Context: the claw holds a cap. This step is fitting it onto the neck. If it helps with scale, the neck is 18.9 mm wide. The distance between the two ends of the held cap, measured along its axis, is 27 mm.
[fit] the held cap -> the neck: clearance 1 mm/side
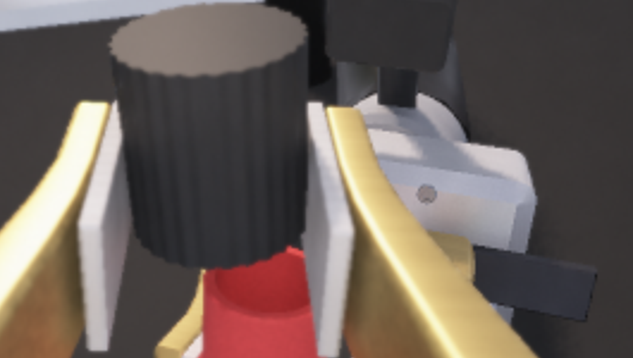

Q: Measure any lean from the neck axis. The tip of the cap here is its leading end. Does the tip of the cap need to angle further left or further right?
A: Further left

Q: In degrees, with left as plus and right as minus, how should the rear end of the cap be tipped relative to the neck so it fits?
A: -5°

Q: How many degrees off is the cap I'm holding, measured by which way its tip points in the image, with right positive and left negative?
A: 5°

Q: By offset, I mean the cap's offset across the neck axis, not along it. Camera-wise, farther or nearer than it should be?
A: Farther

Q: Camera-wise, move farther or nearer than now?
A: Nearer

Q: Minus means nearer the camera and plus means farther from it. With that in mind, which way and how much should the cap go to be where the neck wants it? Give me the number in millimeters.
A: -1.8 mm

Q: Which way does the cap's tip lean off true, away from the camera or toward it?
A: Away

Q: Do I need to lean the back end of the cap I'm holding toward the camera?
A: No.

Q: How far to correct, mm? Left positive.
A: -7.2 mm

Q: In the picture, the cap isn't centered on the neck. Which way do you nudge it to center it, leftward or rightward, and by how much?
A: Rightward, 7.2 mm
